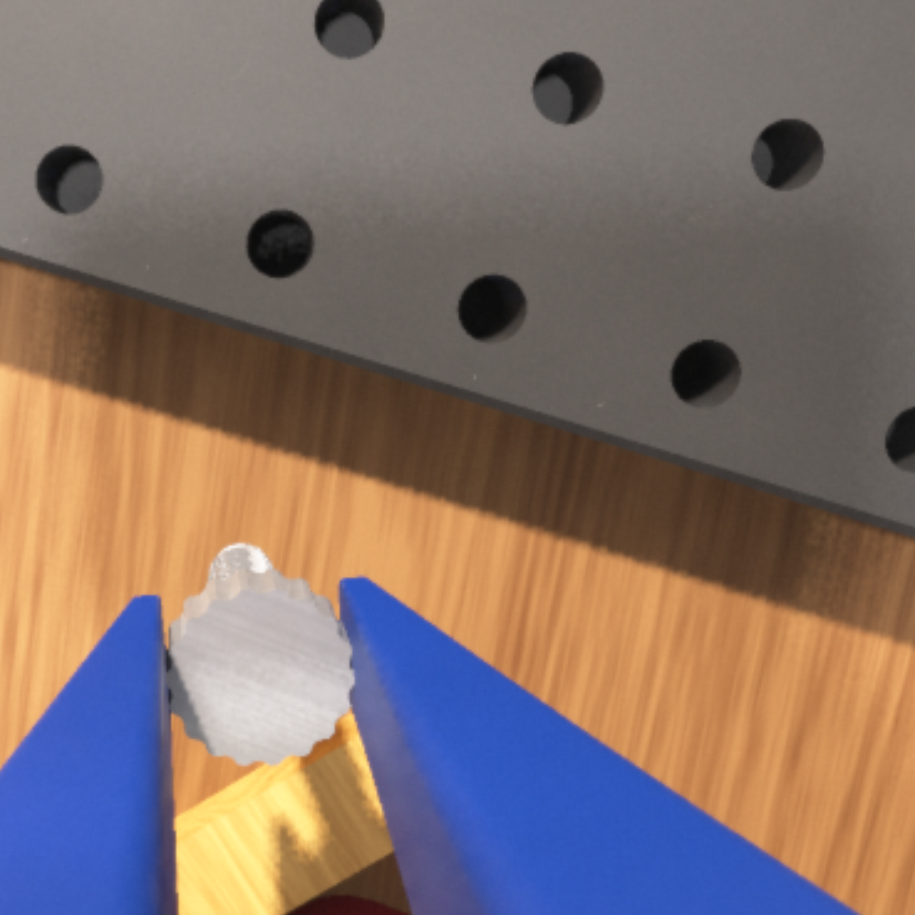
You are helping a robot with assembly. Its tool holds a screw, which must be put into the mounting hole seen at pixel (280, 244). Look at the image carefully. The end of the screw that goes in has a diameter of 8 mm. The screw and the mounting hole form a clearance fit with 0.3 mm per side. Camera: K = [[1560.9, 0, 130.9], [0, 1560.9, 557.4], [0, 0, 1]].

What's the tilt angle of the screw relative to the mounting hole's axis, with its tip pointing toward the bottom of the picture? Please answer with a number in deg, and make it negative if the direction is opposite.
-7

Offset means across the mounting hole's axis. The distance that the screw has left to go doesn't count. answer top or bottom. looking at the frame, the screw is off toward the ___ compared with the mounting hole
bottom
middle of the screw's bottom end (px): (241, 573)
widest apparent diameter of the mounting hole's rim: 70 px
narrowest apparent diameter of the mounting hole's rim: 67 px
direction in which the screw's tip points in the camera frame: [0.01, -0.30, 0.95]
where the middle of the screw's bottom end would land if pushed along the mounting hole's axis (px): (242, 552)
